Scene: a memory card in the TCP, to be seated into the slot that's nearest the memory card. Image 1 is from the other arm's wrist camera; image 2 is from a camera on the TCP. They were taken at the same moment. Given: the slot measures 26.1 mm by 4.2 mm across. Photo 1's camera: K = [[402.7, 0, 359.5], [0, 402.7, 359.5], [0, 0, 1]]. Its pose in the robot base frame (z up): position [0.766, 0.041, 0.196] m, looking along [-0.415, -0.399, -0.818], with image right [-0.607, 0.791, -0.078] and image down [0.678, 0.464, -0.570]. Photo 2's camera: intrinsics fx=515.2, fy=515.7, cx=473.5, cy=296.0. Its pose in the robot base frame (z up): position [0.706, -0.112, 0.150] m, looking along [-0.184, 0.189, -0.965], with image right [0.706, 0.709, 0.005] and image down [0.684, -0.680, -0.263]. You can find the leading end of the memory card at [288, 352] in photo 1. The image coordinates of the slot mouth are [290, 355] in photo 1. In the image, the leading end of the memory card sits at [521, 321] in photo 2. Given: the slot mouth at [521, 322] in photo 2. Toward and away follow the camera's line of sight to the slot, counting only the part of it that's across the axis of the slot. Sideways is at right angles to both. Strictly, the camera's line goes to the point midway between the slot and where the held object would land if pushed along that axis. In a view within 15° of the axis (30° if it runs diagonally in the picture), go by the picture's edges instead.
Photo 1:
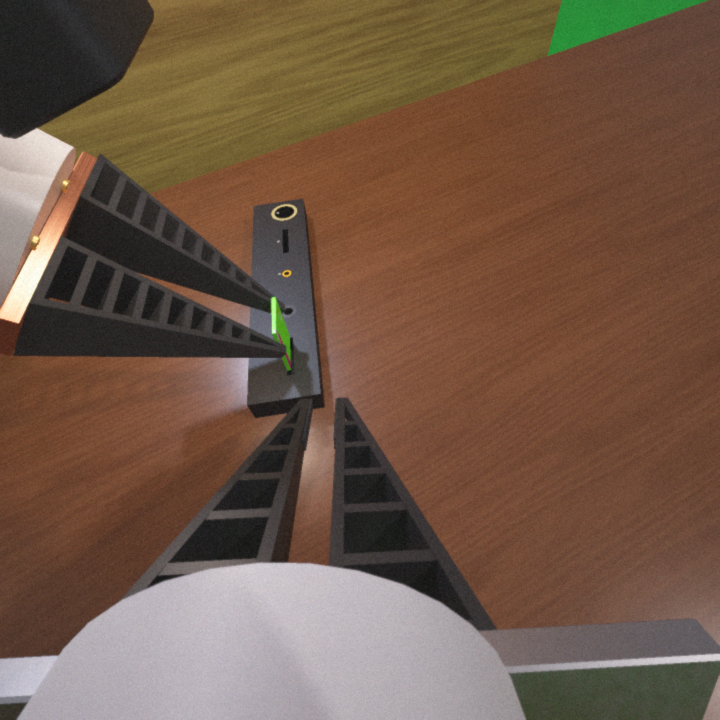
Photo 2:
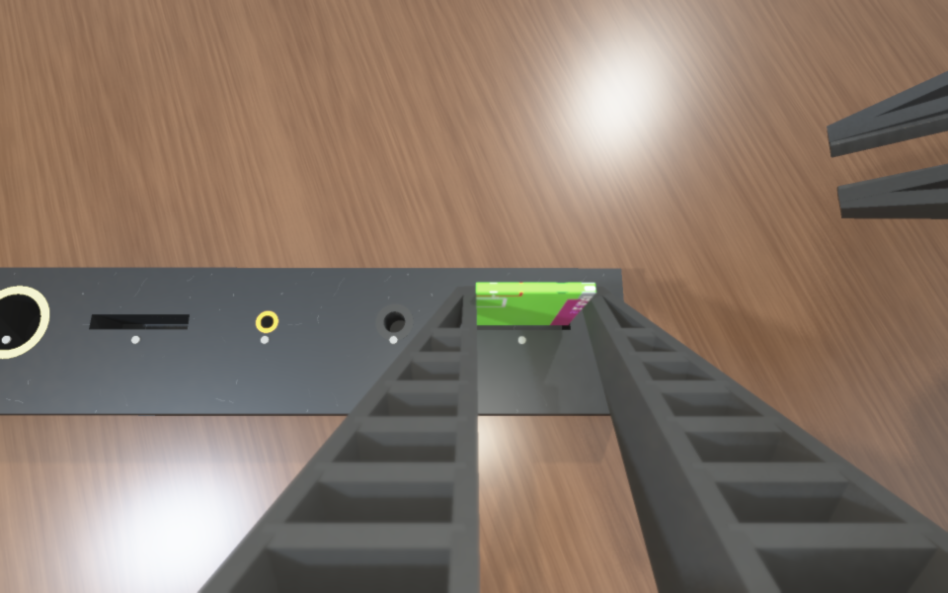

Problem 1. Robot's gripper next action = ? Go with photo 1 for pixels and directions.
It's lined up and straight, so push it straight in.
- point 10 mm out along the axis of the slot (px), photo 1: [286, 345]
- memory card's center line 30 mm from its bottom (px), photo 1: [274, 317]
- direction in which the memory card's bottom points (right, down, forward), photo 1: [0.08, 0.57, 0.82]
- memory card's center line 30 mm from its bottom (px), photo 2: [535, 290]
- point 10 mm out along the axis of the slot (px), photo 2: [525, 313]
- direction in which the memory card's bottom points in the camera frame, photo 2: [0.00, 0.26, 0.97]
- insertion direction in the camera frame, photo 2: [0.00, 0.26, 0.96]
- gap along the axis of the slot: 2.6 mm
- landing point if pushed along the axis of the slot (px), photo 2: [521, 323]
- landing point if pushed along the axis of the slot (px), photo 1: [289, 355]
